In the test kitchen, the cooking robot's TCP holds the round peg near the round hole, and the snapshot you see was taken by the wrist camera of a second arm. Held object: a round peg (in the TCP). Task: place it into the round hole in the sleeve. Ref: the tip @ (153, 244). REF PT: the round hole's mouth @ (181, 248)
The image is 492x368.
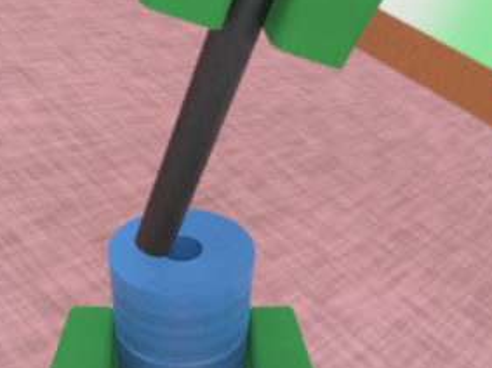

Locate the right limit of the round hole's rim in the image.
(203, 247)

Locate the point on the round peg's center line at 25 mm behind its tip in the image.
(239, 15)

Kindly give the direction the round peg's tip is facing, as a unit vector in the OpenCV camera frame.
[-0.32, 0.70, 0.64]

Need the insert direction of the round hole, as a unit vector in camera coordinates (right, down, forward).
[0.00, 0.76, 0.65]

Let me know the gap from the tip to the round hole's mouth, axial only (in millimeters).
6 mm

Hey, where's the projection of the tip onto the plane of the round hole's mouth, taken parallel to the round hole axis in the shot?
(154, 283)

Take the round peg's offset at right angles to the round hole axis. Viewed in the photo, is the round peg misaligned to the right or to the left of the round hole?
Left

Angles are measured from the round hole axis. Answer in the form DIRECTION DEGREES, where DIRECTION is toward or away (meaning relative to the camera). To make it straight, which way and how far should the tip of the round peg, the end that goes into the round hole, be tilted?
toward 2

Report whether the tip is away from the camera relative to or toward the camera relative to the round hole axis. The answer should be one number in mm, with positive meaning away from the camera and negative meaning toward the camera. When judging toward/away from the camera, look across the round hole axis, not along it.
-7

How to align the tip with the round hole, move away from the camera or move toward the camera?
Away

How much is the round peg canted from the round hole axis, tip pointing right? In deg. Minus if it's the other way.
-18
